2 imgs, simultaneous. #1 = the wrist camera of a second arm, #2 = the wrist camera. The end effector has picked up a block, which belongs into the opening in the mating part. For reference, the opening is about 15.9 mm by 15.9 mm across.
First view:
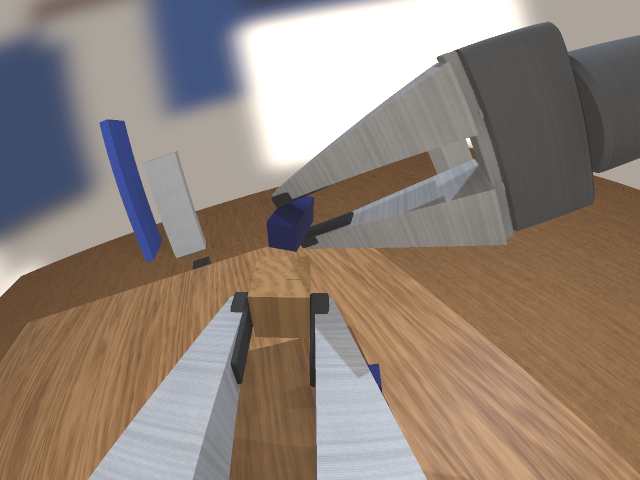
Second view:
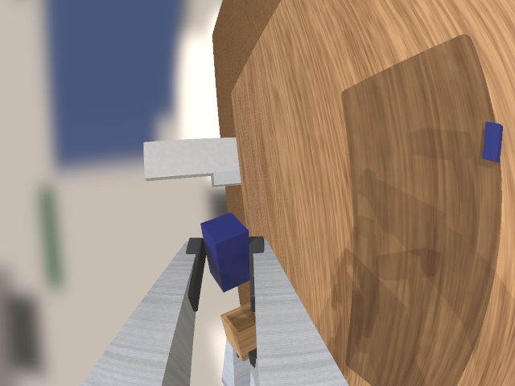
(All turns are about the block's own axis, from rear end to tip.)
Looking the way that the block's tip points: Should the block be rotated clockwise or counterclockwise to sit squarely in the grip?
clockwise
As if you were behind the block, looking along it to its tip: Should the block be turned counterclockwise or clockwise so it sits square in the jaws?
clockwise
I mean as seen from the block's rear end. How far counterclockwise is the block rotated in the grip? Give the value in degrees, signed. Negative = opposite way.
31
